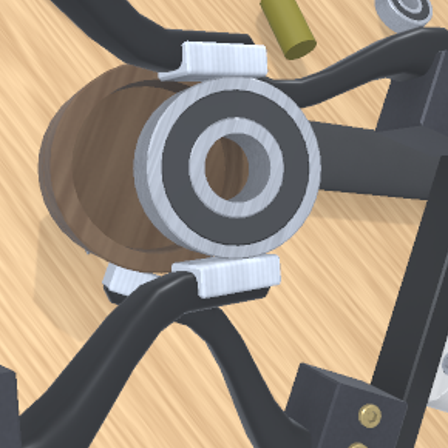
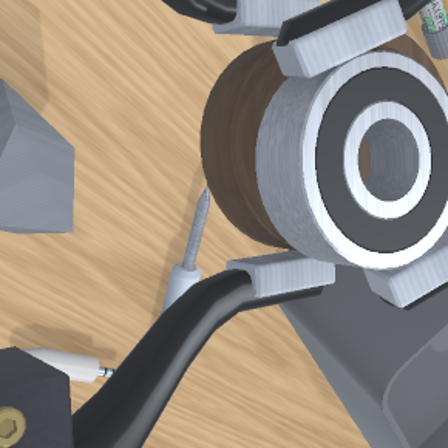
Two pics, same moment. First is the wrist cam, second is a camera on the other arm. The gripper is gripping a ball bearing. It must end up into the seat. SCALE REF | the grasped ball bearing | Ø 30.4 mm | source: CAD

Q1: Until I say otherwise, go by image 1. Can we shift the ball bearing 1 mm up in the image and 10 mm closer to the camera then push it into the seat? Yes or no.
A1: Yes. It's already straight, so go ahead.
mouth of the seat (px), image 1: [160, 166]
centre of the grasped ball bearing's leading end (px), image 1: [218, 169]
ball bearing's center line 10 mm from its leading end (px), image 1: [236, 167]
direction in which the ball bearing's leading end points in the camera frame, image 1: [-0.36, -0.01, 0.93]
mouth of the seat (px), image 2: [375, 139]
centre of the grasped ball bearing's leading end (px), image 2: [341, 161]
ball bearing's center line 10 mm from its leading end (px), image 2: [386, 160]
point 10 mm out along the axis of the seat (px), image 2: [419, 137]
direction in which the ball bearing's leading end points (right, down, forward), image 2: [-0.61, 0.00, 0.79]
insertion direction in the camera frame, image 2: [-0.61, 0.00, 0.79]
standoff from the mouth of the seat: 3 mm
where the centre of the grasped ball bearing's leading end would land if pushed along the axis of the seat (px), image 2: [330, 161]
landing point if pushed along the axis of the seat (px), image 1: [213, 169]
